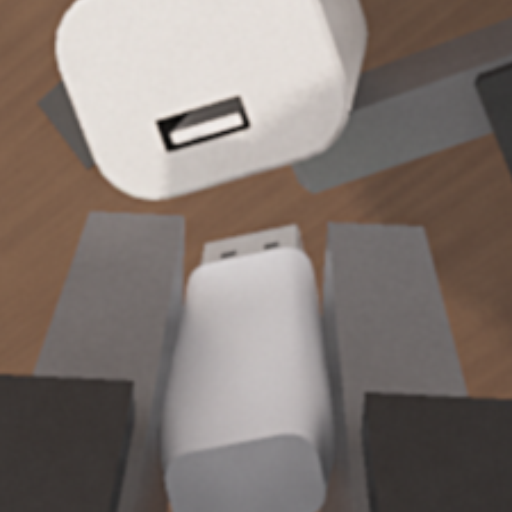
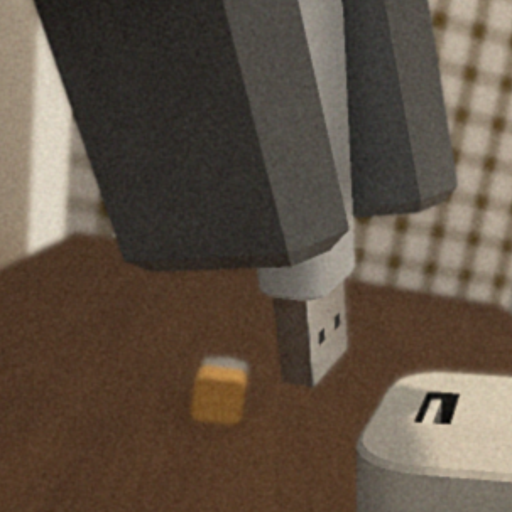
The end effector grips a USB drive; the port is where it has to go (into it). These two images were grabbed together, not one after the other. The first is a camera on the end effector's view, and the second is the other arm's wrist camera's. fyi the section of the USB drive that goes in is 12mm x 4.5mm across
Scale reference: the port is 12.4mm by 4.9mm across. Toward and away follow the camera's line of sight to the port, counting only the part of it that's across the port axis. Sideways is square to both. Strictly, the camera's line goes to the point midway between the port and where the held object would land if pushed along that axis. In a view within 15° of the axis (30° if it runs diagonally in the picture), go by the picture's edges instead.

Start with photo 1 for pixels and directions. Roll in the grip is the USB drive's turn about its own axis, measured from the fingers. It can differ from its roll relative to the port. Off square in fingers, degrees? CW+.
-15°
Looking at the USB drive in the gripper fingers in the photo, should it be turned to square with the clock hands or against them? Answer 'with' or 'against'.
with
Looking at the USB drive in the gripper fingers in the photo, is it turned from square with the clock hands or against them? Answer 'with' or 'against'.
against
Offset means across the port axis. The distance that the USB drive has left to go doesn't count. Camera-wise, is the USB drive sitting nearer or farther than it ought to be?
farther
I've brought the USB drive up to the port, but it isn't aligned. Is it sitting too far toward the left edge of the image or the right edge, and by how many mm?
The right edge, 13.5 mm
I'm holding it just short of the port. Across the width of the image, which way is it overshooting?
To the right.
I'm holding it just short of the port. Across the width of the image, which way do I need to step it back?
To the left.
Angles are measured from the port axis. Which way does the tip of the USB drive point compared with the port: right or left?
Left
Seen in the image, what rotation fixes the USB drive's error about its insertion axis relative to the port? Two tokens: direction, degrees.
anticlockwise 7
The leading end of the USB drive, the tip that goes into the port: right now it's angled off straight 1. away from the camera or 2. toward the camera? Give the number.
1
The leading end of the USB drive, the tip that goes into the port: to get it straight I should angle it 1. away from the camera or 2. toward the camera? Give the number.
2
